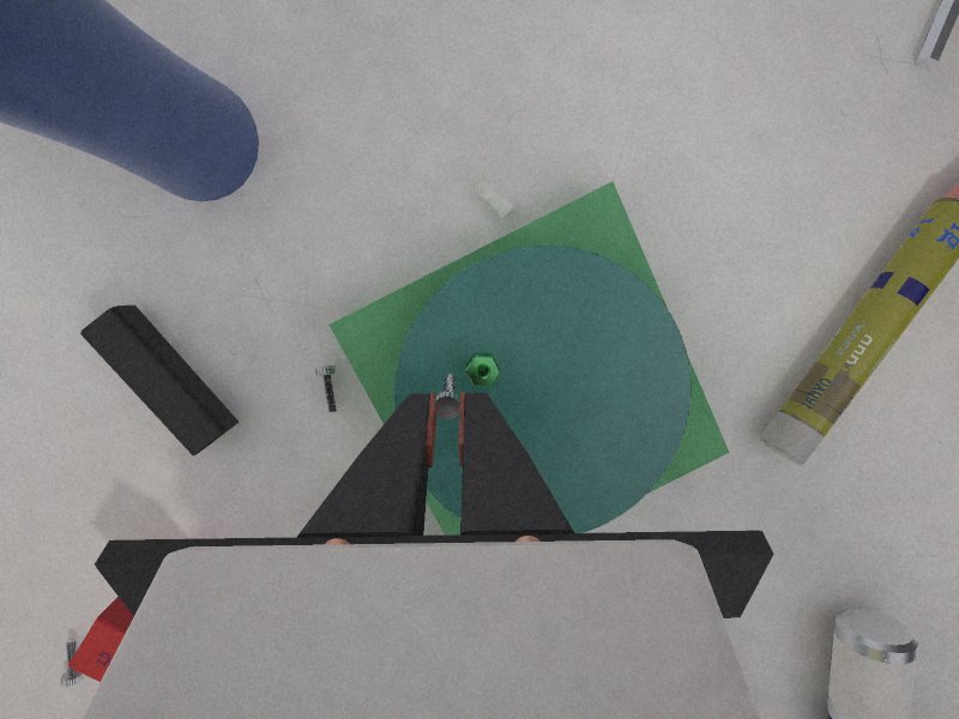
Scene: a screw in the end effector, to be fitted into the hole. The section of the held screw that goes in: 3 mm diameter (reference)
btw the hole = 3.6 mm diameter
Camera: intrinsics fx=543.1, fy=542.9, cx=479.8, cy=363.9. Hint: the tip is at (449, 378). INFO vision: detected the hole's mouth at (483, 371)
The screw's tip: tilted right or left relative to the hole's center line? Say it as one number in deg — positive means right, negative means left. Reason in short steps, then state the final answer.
Tip at (449, 378)
10 mm back along its center line: (448, 394)
If it were straight, that would be at (450, 385)
The difference has a component of 2.3 px left
At about 3.65 px/mm, that's 2.3 / 3.65 = 0.6 mm
Its rear end leans asin(0.6 / 10) = 3° that way, so its tip points right
=> 3
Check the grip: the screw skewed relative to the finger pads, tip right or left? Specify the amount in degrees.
0°
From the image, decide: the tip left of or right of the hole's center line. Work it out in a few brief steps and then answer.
Tip at (449, 378), hole at (483, 371)
Gap along the axis ≈ 11.1 mm
Pushed straight in, it lands at (449, 372)
Its miss has a component of 33.9 px left
Scale that way ≈ 3.2 px/mm
Offset = 33.9 / 3.2 = 10.6 mm
=> left
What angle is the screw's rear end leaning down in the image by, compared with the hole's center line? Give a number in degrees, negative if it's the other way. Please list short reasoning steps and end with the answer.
Tip at (449, 378)
10 mm back along its center line: (448, 394)
If it were straight, that would be at (450, 385)
The difference has a component of 10.0 px down in the image
At about 3.57 px/mm, that's 10.0 / 3.57 = 2.8 mm
Its rear end leans asin(2.8 / 10) = 16° that way, so its tip points up in the image
=> 16
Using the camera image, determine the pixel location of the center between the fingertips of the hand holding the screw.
(448, 403)
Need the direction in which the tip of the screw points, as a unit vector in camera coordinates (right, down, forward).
[0.00, -0.43, 0.91]
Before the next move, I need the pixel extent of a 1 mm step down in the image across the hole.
3.1
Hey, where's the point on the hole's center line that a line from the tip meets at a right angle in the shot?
(486, 377)
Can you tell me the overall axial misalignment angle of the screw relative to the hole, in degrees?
17
